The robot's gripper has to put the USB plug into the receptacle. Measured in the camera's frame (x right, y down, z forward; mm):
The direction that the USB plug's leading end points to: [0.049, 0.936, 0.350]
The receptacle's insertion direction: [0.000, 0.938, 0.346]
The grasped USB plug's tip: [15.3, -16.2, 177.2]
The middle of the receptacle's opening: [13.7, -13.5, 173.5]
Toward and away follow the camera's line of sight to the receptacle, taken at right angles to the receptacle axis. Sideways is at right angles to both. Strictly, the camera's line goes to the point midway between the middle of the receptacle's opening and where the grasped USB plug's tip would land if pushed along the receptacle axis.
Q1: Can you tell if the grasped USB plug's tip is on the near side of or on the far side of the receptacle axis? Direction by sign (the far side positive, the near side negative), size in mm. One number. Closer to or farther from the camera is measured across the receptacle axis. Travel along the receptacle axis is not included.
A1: 4.5
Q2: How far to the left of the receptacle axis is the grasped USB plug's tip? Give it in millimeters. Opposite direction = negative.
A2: -1.2
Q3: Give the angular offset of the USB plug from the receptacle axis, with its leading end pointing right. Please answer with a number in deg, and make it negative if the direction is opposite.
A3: 2.8
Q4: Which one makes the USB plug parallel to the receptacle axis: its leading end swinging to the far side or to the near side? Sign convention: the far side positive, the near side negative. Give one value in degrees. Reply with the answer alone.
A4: -0.5
